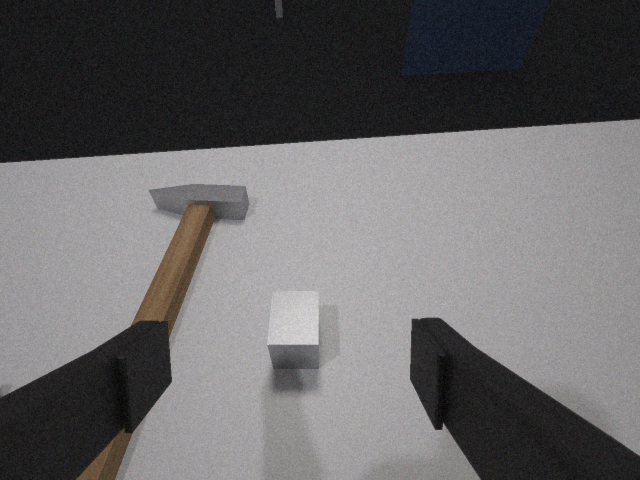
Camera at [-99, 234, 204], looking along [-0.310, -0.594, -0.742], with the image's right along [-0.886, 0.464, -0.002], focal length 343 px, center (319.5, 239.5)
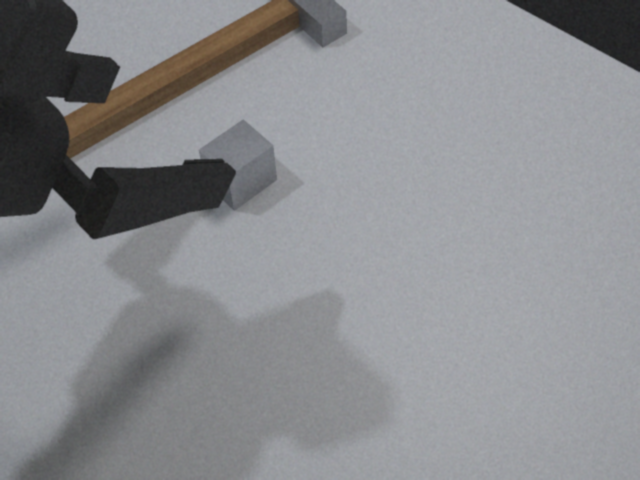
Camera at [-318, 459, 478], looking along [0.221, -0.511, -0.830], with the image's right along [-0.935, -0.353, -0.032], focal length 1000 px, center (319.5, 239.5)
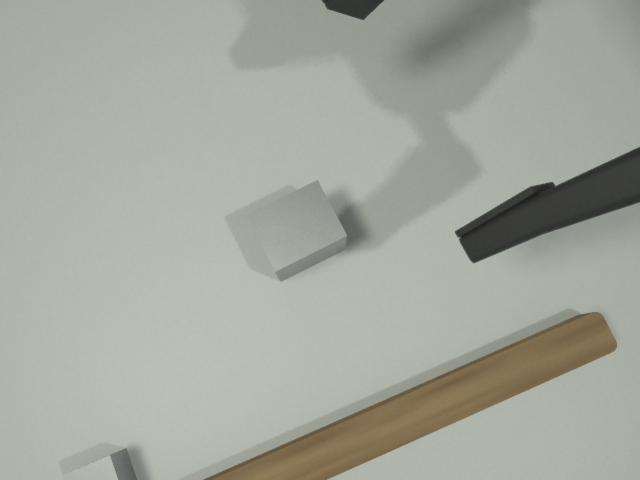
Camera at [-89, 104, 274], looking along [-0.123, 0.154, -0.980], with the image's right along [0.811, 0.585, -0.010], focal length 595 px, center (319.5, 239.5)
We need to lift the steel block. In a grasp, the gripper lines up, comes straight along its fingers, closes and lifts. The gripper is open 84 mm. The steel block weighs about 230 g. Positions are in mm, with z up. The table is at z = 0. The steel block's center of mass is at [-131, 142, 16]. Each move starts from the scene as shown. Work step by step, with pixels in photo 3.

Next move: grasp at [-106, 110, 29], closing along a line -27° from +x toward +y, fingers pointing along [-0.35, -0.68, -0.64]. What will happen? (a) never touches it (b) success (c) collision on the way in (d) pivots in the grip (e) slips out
Open fingertips: [256, 232] and [348, 416]
Their height above the table: 29 mm
Way in: a finger hits the steel block at [291, 192].
Answer: c

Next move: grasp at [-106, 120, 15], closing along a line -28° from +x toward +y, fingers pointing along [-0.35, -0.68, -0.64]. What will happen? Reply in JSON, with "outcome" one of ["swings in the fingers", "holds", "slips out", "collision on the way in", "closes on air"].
Open fingertips: [273, 221] and [360, 395]
Their height above the table: 15 mm
Way in: a finger hits the steel block at [321, 186].
Answer: {"outcome": "collision on the way in"}
